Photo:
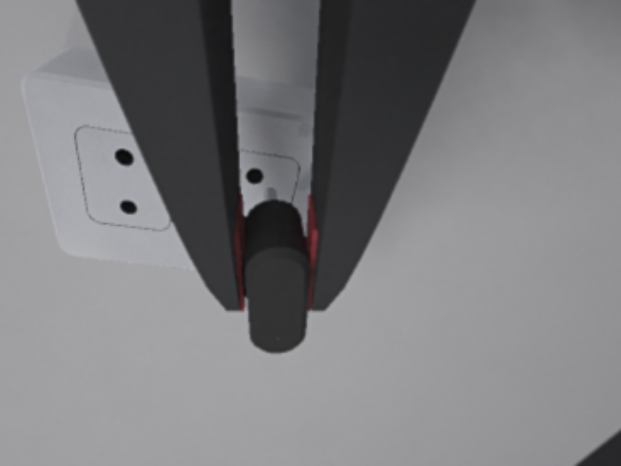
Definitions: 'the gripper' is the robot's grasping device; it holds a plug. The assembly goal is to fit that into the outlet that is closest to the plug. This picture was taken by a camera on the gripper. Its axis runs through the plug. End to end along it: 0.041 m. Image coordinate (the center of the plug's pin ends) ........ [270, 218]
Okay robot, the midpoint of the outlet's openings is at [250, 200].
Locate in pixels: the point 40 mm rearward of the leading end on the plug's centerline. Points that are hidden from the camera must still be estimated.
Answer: [278, 310]

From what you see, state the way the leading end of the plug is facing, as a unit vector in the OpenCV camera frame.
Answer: [-0.06, -0.66, 0.75]

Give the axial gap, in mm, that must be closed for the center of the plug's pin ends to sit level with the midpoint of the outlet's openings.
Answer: 12.7 mm

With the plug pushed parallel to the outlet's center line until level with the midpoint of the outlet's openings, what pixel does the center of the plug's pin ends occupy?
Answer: [269, 197]

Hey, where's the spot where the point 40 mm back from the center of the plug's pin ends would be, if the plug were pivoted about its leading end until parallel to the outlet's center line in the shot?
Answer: [272, 309]

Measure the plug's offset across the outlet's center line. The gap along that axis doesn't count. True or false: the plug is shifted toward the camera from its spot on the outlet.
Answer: True

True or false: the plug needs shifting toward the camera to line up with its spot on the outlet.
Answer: False

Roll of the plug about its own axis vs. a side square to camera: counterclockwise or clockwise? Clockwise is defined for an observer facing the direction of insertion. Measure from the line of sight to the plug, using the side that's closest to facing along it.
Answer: Clockwise

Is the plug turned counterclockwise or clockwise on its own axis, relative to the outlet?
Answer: Counterclockwise

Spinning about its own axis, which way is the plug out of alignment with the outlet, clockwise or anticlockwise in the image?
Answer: It's out anticlockwise.

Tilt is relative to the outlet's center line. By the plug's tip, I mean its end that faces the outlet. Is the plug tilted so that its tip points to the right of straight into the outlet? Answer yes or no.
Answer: no

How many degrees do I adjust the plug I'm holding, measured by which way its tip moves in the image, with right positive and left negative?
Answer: 2°
